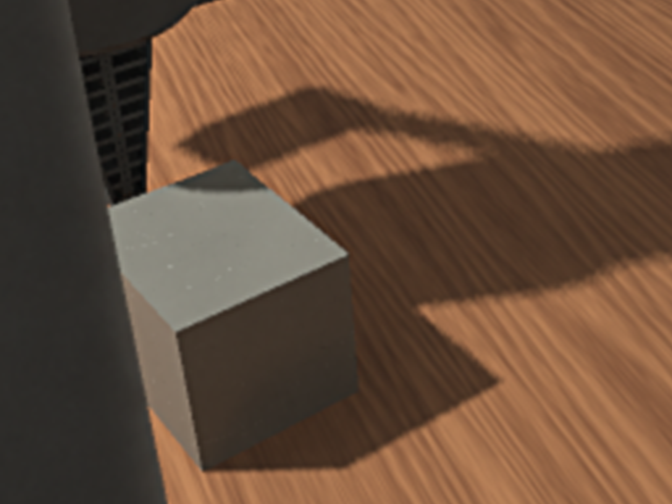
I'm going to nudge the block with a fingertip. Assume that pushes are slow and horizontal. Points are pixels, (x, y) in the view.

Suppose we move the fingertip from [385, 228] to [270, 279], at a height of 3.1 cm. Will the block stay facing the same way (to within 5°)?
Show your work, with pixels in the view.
In the view, it goes mostly left.
The center of mass is at [219, 307]. Projected to the push's height, it's at [218, 303].
The push's line passes through the center of mass.
Pushing left, through the center of mass, slides it with almost no turn.
Answer: Yes.
